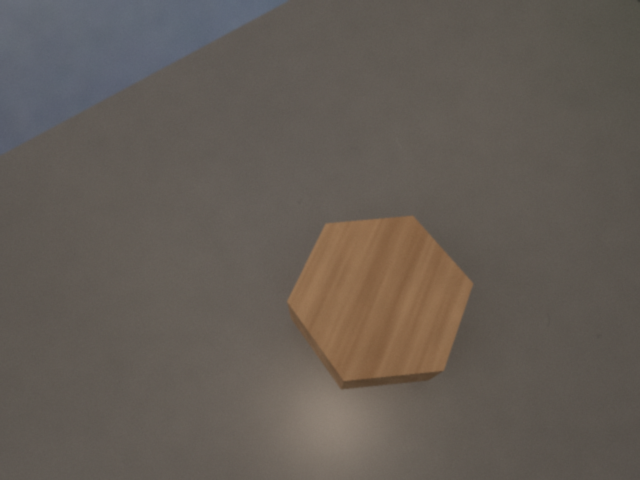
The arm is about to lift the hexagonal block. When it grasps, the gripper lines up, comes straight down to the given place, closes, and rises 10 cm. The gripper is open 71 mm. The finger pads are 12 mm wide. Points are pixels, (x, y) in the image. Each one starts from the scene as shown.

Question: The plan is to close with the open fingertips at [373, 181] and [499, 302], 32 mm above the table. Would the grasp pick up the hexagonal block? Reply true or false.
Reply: false

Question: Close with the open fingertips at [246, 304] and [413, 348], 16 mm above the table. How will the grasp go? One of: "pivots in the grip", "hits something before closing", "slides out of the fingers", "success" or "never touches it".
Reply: hits something before closing
